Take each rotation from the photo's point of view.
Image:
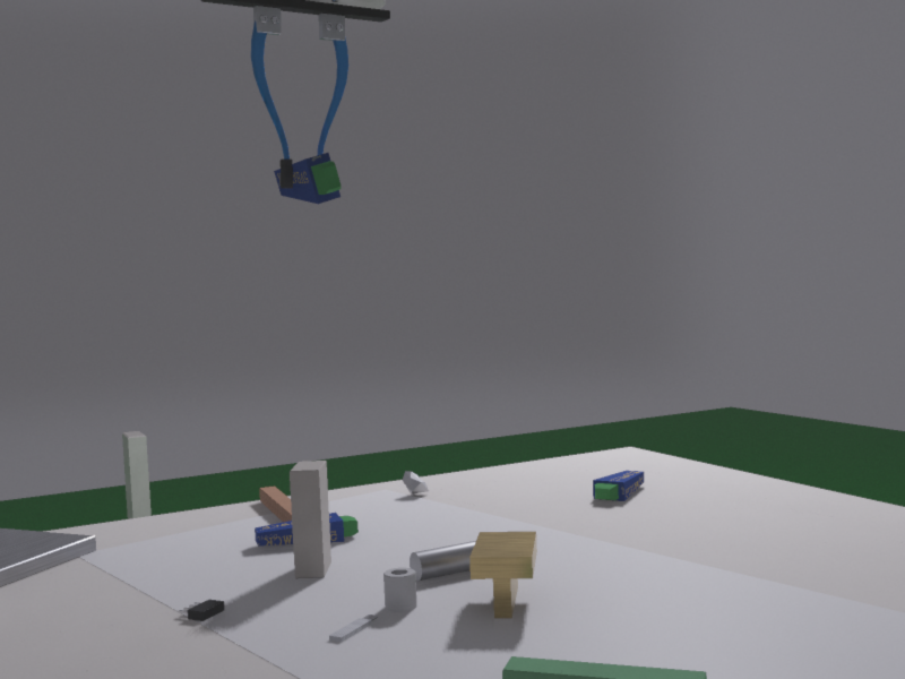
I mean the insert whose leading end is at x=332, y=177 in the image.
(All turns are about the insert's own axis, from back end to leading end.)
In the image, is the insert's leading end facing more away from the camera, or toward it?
toward

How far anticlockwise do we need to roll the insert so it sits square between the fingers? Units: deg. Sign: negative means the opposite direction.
-16

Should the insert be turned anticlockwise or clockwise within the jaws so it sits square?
clockwise
